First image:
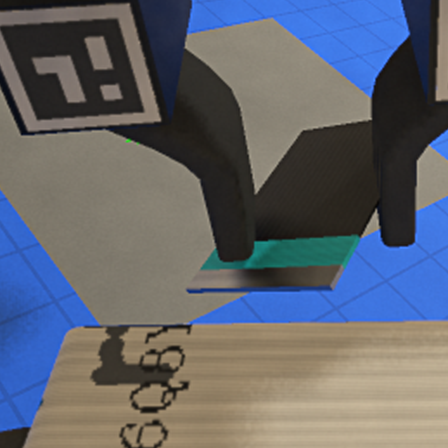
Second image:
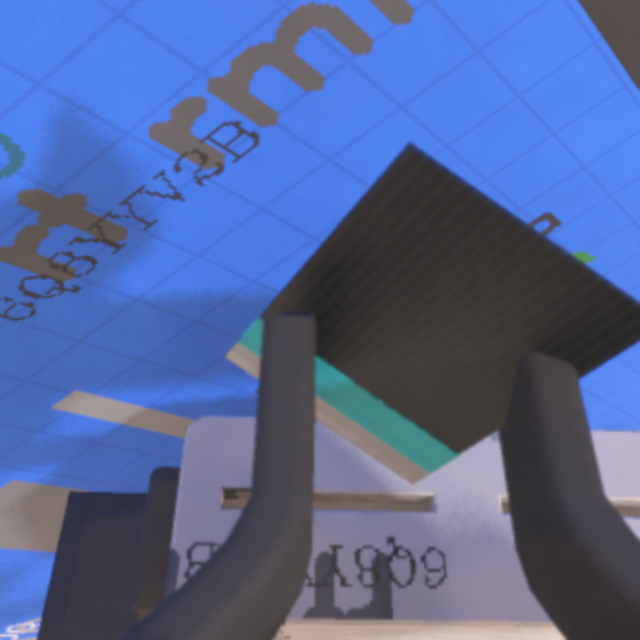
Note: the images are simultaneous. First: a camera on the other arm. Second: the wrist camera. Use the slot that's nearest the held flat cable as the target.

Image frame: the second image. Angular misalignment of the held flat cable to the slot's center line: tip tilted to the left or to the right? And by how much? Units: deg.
19.9° left

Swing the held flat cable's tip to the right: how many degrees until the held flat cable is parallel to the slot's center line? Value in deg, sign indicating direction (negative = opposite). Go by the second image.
+19.9

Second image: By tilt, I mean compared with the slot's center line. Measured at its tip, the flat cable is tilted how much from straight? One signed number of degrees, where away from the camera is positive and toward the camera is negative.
-6.6°

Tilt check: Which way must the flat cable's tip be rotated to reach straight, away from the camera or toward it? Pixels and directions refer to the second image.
The tip must be rotated 6.6° away from the camera.

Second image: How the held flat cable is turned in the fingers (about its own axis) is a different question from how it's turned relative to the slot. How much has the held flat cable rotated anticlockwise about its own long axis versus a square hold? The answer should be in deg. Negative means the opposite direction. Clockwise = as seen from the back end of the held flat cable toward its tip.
-23.0

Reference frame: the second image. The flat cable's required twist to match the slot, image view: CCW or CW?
CCW

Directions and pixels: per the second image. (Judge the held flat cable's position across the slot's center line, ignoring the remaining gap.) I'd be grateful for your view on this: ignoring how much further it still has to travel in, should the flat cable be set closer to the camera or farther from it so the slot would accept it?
closer

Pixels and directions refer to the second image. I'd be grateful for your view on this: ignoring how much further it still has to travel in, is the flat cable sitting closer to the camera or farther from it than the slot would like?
farther
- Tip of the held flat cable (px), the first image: (254, 289)
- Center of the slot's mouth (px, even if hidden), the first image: (256, 389)
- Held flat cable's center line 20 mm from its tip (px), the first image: (312, 200)
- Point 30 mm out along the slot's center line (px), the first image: (279, 214)
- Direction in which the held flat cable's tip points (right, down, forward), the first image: [-0.35, 0.63, -0.69]
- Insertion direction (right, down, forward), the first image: [0.01, 0.68, -0.73]
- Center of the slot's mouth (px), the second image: (329, 500)
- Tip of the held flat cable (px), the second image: (320, 418)
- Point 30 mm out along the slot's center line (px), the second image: (358, 408)
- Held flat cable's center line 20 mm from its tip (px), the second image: (406, 345)
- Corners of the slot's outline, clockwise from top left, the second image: (223, 489), (433, 494), (435, 511), (221, 506)
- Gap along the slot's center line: 18 mm
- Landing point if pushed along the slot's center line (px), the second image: (308, 472)
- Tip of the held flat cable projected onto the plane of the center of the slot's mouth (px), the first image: (237, 404)

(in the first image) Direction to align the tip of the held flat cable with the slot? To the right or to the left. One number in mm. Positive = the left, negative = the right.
-2

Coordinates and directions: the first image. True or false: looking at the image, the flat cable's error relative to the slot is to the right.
False

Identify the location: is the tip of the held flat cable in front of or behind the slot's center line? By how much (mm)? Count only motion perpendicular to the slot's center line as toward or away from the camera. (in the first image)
4 mm behind

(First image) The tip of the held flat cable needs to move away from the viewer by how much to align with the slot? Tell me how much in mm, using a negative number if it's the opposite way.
-4
